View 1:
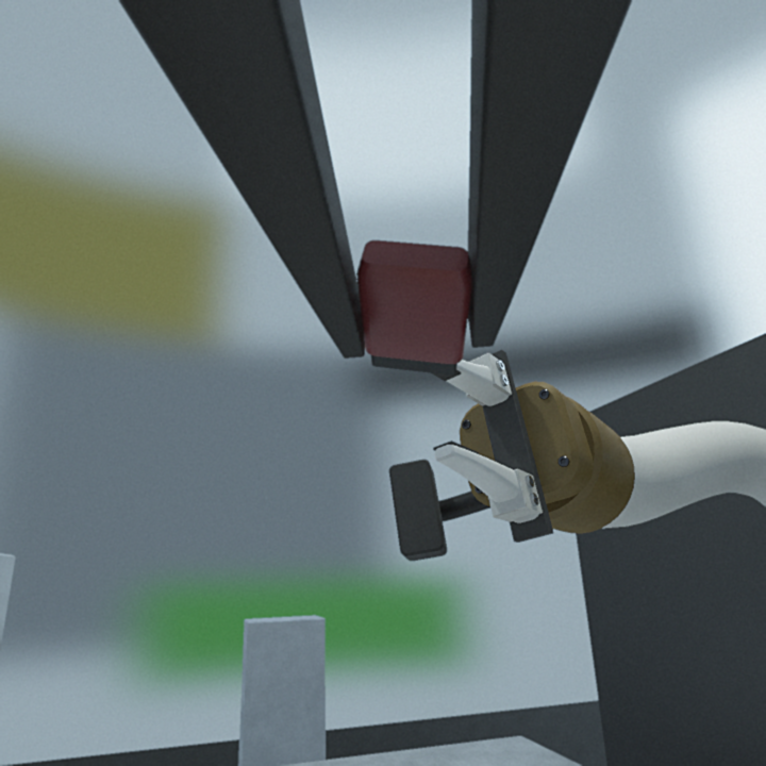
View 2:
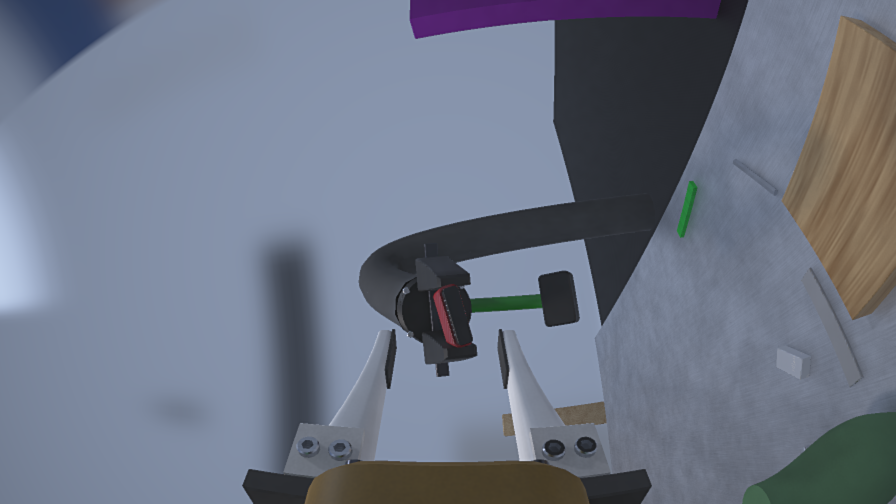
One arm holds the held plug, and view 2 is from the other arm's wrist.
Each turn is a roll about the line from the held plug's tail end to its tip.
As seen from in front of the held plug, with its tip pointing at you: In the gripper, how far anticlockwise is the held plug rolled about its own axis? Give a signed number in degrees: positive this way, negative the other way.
11
